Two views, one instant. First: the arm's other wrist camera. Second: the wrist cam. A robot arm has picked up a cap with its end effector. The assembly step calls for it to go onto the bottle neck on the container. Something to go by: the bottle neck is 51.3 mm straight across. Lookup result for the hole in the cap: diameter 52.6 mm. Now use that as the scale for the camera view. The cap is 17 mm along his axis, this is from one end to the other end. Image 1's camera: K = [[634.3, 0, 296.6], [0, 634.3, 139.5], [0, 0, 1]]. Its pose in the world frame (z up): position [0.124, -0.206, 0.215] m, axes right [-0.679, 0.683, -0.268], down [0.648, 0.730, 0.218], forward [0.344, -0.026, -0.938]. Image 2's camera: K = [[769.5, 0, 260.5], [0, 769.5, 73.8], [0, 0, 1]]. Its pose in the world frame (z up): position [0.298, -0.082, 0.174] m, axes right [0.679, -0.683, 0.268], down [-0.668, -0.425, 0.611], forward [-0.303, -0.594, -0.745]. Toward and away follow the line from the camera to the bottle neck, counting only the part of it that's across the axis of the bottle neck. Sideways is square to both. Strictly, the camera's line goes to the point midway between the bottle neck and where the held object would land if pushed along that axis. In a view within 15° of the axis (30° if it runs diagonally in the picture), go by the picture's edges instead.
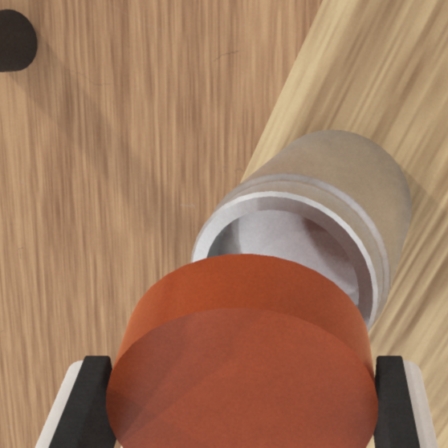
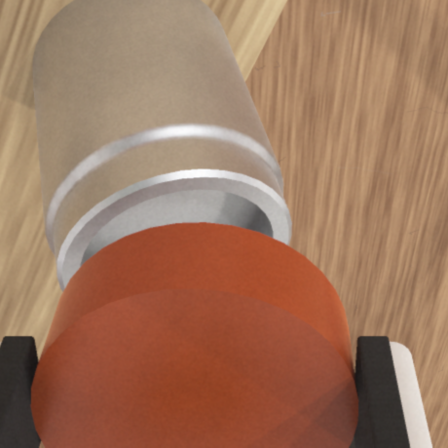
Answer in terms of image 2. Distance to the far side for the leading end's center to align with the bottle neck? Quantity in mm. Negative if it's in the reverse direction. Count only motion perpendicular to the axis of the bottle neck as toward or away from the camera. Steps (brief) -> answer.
Image 2: leading end at x=202, y=339, bottle neck at x=179, y=258
Image 1: leading end at x=248, y=352, bottle neck at x=279, y=286
Let g be the gap along the axis, d the offset away from image 2's camera, and s the offset to the right in image 2
s ≈ 0.5 mm
In image 2 it looks 15.6 mm out along the axis: 0.79 g + 0.61 d = 15.6
In image 1 it looks 15.8 mm out along the axis: 0.51 g - 0.69 d + 0.5 s = 15.8
Solving: g = 23.7 mm, d = -5.1 mm
Final answer: 5.1

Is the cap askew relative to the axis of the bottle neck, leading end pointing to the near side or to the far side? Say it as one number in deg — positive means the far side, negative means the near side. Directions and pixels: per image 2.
15

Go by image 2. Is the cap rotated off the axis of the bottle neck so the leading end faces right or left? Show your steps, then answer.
Leading end at x=202, y=339
10 mm back along its center line: x=198, y=382
If it were straight, that would be at x=213, y=388
The difference has a component of 13.8 px left
At about 5.71 px/mm, that's 13.8 / 5.71 = 2.4 mm
Its rear end leans asin(2.4 / 10) = 14° that way, so its leading end points right
Final answer: Right
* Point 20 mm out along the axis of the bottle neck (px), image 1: x=253, y=324
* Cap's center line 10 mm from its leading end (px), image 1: x=245, y=386
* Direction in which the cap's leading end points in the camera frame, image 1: [0.00, -0.44, 0.90]
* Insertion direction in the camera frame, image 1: [0.27, -0.22, 0.94]
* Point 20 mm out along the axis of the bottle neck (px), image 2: x=199, y=339
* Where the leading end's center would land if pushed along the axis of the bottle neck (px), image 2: x=178, y=243
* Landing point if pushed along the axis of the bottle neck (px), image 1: x=278, y=304
